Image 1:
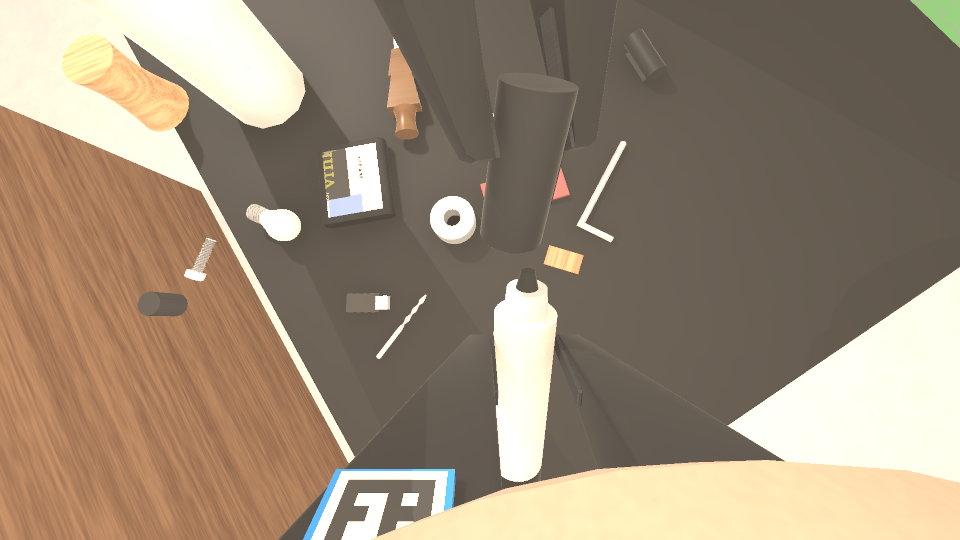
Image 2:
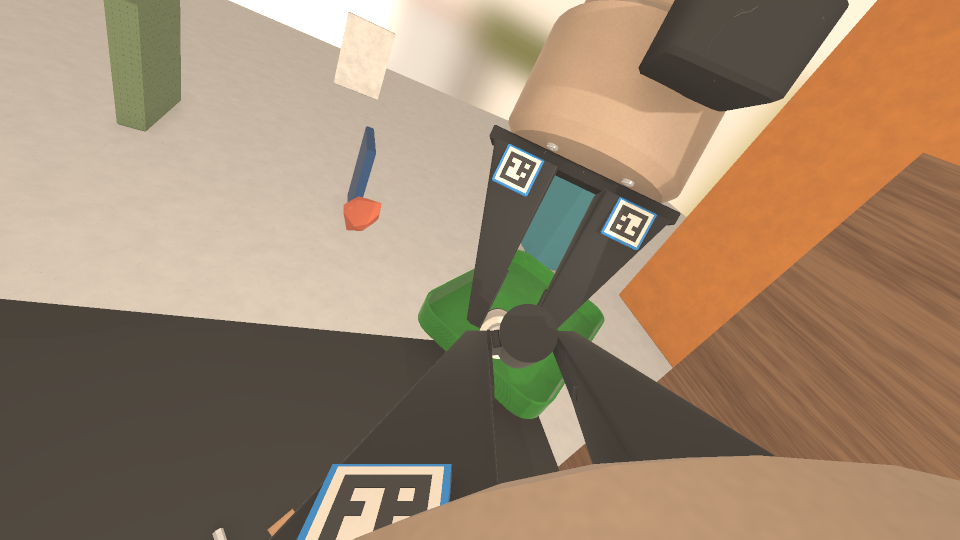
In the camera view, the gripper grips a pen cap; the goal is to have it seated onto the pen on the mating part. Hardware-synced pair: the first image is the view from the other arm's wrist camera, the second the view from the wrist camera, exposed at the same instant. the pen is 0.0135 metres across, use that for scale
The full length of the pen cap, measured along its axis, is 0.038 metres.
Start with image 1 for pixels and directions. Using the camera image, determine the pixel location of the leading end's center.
(510, 235)

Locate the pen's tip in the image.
(528, 270)

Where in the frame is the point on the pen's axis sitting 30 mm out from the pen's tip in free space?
(534, 164)

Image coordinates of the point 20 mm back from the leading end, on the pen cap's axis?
(523, 164)

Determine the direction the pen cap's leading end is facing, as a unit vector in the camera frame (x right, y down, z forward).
[-0.10, 0.78, 0.62]

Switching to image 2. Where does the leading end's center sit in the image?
(517, 346)

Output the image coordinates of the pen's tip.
(500, 342)

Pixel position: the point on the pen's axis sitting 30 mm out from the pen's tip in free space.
(501, 354)

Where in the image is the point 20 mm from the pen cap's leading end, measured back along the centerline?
(522, 339)

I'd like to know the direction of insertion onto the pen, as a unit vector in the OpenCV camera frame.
[0.04, 0.06, 1.00]

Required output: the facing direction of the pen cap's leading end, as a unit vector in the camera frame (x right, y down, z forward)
[0.02, 0.30, 0.95]

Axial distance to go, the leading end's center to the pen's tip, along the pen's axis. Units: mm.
11.9 mm

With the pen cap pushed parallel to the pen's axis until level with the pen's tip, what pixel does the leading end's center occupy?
(515, 341)

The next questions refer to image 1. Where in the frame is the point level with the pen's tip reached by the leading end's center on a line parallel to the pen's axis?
(509, 275)

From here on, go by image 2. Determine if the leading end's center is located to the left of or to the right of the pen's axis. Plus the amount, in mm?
6.5 mm right

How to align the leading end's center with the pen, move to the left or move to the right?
left

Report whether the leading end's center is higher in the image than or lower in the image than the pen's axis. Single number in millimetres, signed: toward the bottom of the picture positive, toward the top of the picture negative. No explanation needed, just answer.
-0.2

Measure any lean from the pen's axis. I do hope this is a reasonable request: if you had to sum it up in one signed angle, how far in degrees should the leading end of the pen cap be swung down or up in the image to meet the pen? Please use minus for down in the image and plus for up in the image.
+14°

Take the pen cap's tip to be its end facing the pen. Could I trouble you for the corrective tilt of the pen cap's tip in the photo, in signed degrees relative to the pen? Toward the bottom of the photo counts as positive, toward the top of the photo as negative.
-14°

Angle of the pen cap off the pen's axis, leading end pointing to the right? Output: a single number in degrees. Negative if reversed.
-1
